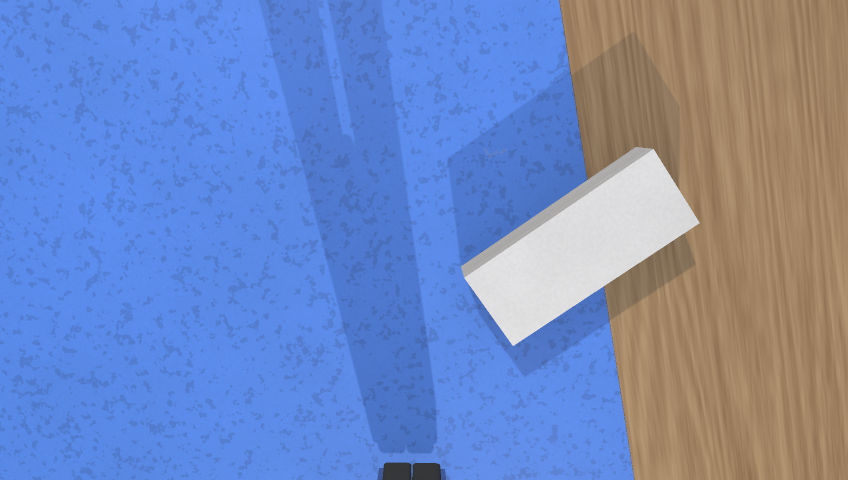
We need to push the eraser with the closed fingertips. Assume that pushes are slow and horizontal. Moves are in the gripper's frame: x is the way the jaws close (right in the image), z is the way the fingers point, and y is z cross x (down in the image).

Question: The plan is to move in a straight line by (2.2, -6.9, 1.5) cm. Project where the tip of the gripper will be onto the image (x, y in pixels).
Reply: (507, 212)

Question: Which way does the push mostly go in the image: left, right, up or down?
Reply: up

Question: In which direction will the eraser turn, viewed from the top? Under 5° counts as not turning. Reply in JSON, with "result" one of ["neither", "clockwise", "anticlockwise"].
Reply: {"result": "clockwise"}

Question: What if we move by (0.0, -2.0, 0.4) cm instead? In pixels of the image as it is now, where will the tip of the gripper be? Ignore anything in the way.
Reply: (413, 404)
